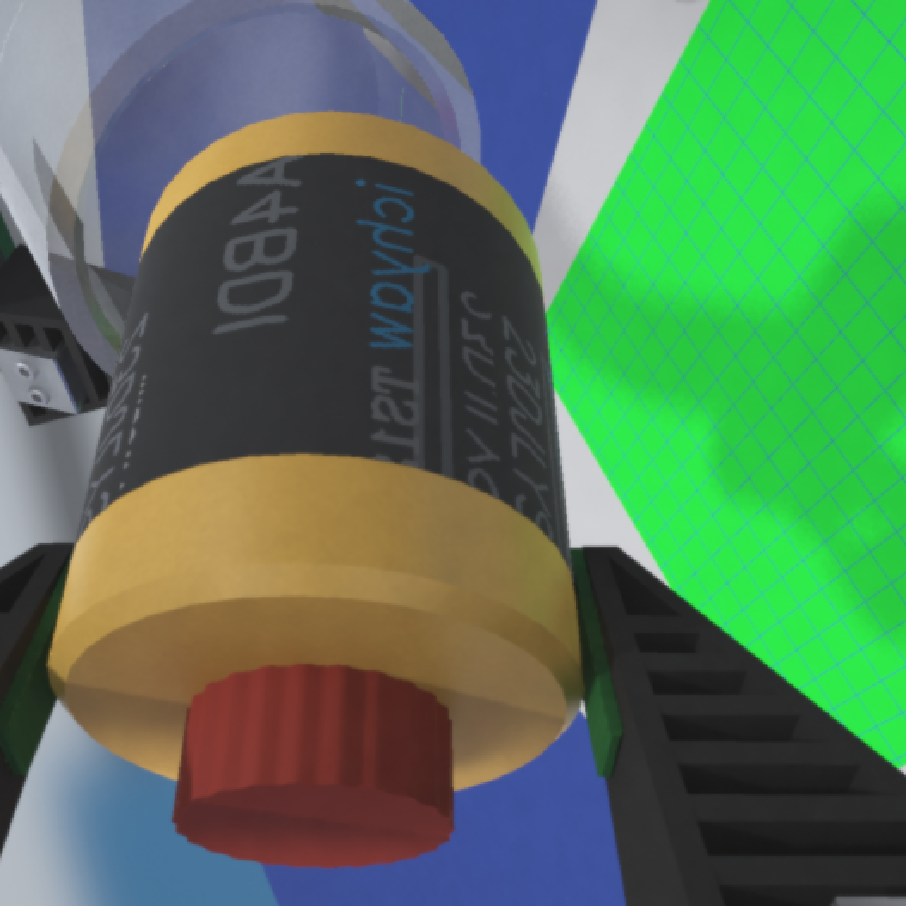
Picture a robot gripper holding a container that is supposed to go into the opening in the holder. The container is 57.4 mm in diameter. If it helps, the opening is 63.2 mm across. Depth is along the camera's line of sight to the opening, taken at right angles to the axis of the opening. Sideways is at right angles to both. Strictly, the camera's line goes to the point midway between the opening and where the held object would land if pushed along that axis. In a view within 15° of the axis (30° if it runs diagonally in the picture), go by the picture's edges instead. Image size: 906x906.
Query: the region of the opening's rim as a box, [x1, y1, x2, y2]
[88, 20, 451, 390]

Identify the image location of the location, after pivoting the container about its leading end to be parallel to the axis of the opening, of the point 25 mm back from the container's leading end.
(428, 405)

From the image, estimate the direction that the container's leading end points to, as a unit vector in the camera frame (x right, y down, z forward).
[0.00, -0.86, 0.50]

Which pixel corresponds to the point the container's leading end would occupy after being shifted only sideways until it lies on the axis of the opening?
(346, 317)

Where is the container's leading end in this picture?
(345, 294)

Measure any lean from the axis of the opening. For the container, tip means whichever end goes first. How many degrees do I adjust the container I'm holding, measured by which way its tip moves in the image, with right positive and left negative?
-26°

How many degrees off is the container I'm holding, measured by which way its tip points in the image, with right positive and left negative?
26°

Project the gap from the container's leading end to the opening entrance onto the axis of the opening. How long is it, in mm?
22.4 mm

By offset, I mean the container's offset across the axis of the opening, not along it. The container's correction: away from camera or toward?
Away from the camera.

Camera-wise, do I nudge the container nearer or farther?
farther

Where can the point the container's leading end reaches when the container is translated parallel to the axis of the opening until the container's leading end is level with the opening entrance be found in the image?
(281, 210)

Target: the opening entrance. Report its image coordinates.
(283, 234)

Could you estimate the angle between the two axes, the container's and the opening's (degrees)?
29

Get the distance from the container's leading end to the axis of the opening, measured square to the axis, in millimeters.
4.2
